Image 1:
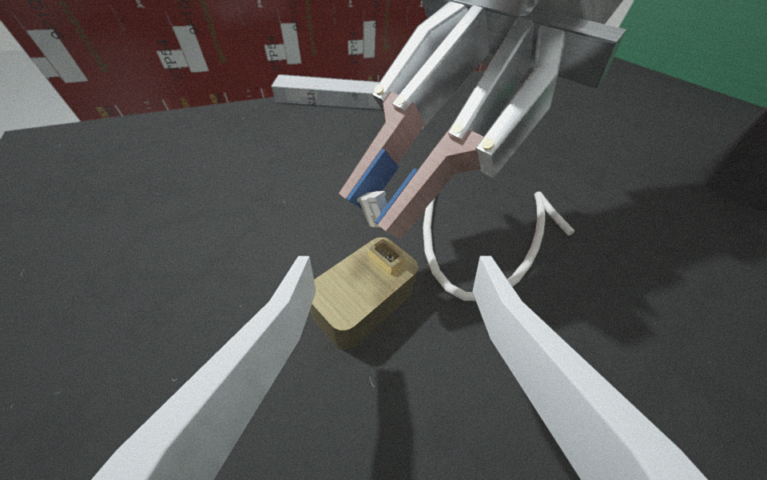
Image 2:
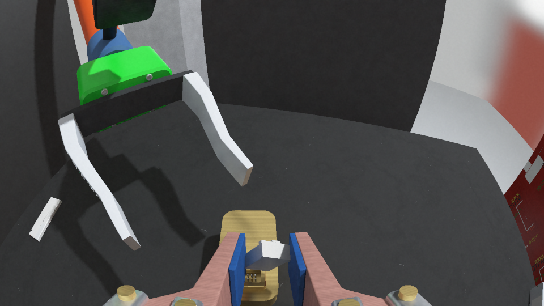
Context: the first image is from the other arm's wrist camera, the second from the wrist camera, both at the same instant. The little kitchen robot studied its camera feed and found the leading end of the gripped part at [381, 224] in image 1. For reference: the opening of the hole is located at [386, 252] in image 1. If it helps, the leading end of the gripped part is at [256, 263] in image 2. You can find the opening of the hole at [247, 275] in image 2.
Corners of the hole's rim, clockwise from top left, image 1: [373, 248], [382, 242], [400, 256], [391, 263]
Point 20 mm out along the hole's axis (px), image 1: [389, 227]
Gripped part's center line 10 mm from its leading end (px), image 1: [374, 206]
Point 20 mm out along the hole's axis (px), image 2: [243, 262]
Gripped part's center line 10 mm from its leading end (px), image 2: [268, 256]
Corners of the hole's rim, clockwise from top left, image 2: [234, 269], [260, 269], [260, 282], [233, 281]
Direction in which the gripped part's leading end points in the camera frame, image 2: [-0.55, 0.66, 0.51]
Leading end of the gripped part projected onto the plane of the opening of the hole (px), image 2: [257, 275]
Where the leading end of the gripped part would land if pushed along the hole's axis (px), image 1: [379, 247]
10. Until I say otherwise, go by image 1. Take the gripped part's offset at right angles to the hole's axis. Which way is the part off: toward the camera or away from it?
Away from the camera, 3.3 mm.
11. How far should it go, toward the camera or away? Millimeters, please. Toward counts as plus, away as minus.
+3.3 mm
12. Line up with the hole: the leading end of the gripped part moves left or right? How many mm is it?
4.1 mm right
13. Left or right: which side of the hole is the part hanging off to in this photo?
left
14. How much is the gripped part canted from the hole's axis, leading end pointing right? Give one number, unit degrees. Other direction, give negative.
25
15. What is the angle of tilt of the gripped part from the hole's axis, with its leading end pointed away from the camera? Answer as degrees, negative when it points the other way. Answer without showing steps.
-22
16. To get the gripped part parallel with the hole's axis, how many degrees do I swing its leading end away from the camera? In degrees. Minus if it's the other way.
22
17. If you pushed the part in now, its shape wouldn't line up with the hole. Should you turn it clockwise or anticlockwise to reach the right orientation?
Turn it clockwise.
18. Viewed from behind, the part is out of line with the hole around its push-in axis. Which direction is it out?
Counterclockwise
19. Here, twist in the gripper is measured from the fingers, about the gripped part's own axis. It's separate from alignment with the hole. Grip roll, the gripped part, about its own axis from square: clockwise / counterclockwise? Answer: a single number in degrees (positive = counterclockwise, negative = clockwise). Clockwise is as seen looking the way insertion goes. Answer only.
6
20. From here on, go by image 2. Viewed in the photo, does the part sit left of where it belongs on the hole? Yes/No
No
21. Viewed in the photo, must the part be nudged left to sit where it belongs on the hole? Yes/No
Yes
